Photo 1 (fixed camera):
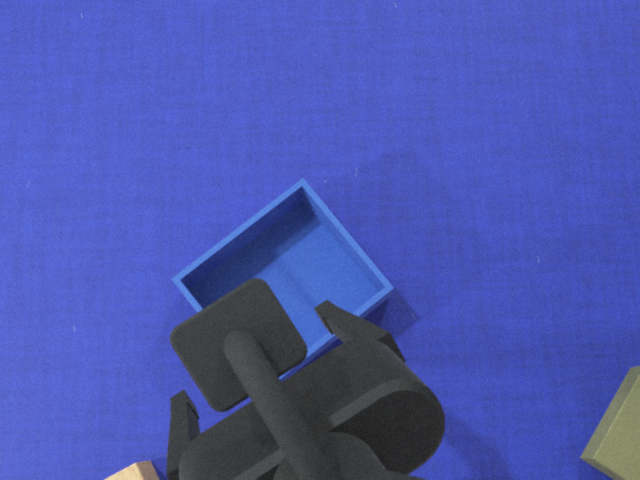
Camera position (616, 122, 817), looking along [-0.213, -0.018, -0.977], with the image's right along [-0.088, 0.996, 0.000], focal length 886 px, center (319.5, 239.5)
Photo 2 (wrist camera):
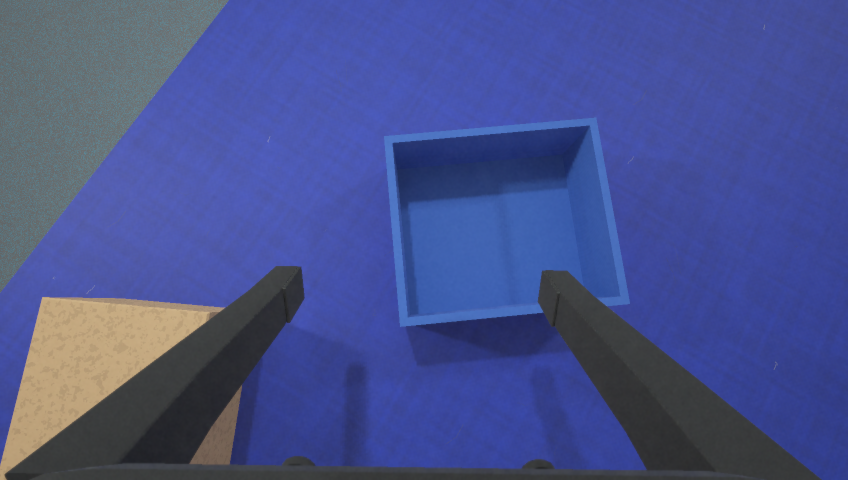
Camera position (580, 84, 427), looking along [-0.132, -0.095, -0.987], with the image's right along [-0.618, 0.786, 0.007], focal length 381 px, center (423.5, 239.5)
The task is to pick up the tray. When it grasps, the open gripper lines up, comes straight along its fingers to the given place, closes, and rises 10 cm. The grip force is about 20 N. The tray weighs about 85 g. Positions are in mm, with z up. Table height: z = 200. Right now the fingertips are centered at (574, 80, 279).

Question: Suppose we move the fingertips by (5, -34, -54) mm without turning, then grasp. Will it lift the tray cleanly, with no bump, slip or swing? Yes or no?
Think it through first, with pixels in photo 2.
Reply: Open fingertips: (280, 256) and (451, 258)
Their height above the table: 25 mm
Way in: clear.
The fingers overlap it by 24 mm from their tips.
Width at the pads: 3 mm
Once gripped, the pads press on it head-on.
Weight: about 85 g
Center of mass: (492, 227)
The pads can hold that.
Answer: Yes

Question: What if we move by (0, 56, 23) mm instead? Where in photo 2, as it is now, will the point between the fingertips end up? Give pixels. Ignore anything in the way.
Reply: (563, 392)

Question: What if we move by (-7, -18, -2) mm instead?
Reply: (397, 241)
